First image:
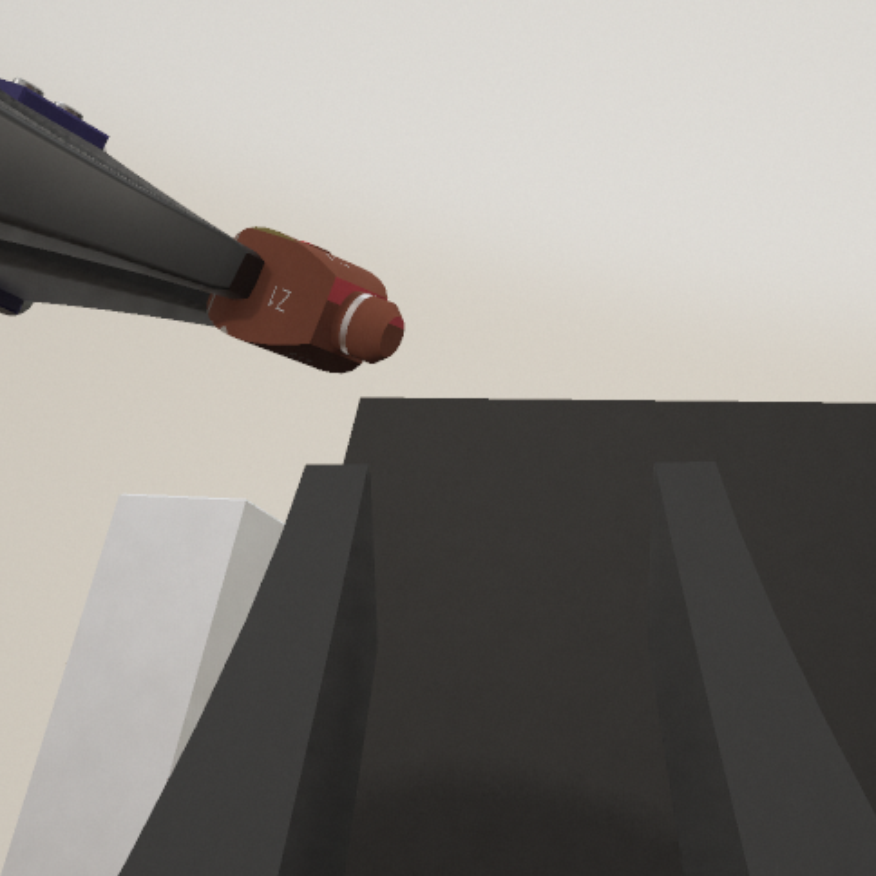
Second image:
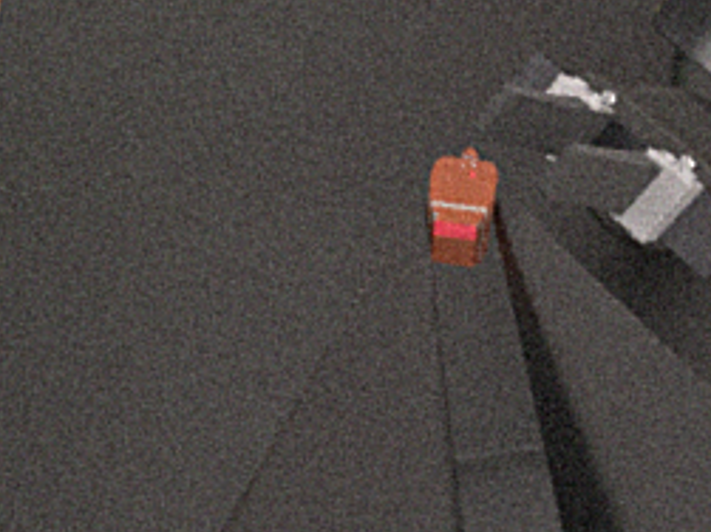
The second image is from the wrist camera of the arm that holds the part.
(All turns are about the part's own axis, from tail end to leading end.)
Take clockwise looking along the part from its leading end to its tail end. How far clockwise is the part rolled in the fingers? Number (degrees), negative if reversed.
-6
